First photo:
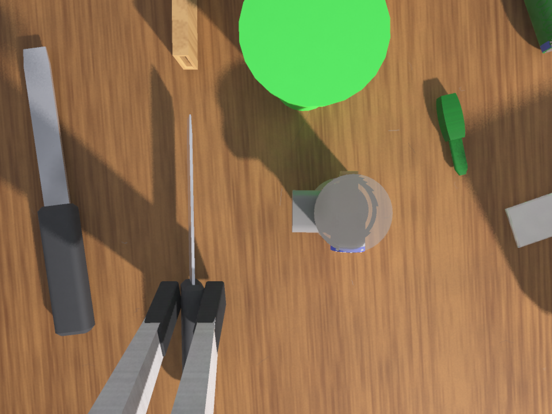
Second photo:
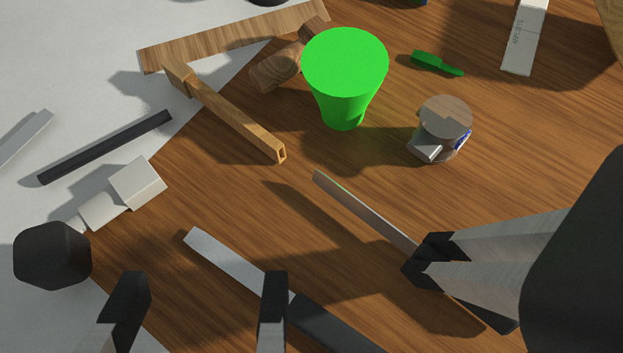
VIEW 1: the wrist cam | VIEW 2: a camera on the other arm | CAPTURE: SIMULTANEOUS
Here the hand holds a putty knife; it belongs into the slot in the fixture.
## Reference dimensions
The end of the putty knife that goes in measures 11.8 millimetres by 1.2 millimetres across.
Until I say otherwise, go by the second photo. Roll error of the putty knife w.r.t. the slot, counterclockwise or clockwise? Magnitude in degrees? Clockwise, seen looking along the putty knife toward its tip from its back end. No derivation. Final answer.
Clockwise, 20°

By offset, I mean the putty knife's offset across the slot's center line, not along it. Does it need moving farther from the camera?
Yes.

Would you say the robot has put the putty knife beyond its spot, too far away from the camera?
No

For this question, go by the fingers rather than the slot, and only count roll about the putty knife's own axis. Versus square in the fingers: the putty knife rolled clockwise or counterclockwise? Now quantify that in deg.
Clockwise, 19°

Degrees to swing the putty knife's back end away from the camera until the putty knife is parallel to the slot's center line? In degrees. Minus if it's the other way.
0
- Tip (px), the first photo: (189, 116)
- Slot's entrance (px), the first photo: (185, 62)
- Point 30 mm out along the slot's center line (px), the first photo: (186, 131)
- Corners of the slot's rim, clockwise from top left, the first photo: (178, 56), (184, 56), (192, 67), (186, 68)
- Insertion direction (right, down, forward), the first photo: [0.00, -1.00, -0.03]
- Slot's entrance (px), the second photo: (281, 154)
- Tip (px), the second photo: (313, 174)
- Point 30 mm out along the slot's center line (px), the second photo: (319, 183)
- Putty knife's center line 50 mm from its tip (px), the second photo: (381, 225)
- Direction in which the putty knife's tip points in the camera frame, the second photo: [-0.76, -0.58, 0.31]
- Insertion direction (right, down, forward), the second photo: [-0.75, -0.58, 0.31]
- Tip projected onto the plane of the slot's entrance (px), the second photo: (283, 150)
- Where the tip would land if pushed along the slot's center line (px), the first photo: (188, 60)
